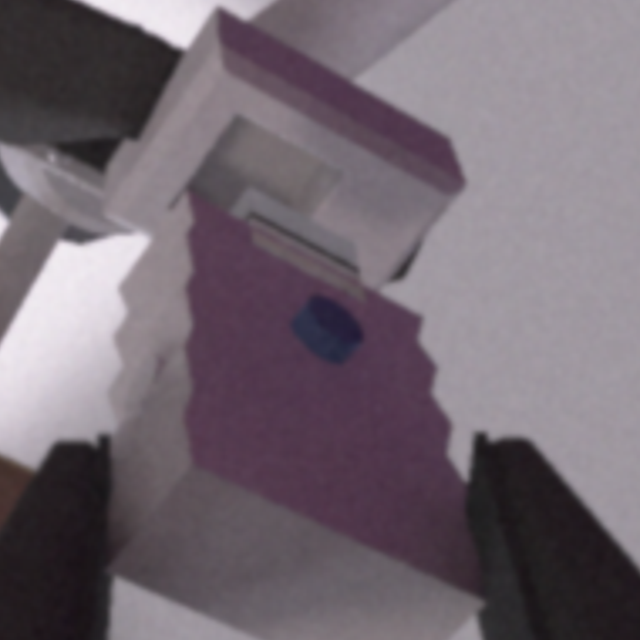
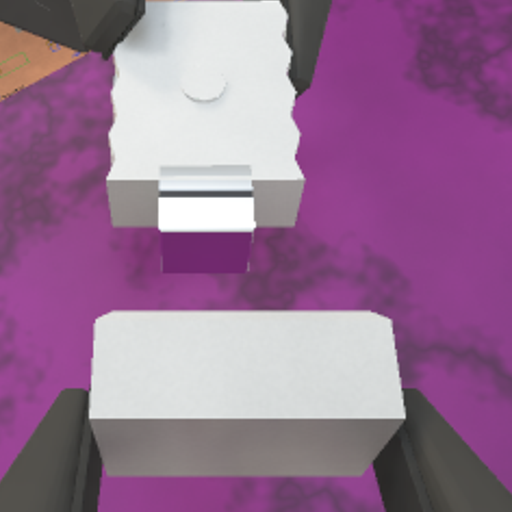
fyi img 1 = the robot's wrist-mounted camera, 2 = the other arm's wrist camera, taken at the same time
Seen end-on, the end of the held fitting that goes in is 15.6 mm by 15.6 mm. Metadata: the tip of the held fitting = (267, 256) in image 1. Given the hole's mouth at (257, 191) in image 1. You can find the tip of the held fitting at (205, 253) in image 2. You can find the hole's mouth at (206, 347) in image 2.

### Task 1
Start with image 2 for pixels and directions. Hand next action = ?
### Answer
Move the held fitting 1 mm towards the camera. Then guide it straight in.
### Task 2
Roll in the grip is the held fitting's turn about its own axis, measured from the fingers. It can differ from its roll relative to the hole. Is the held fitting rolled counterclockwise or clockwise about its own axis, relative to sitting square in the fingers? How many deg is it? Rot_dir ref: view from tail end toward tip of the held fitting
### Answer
32° clockwise
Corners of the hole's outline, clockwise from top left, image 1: (237, 113), (346, 173), (275, 265), (169, 209)
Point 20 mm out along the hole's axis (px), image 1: (264, 274)
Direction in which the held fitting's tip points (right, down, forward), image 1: [0.00, -0.44, 0.90]
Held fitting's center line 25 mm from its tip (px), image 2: (203, 135)
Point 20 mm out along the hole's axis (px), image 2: (204, 235)
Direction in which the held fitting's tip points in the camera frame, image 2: [0.00, 0.83, -0.55]
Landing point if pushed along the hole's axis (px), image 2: (207, 349)
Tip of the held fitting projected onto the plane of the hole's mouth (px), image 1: (261, 187)
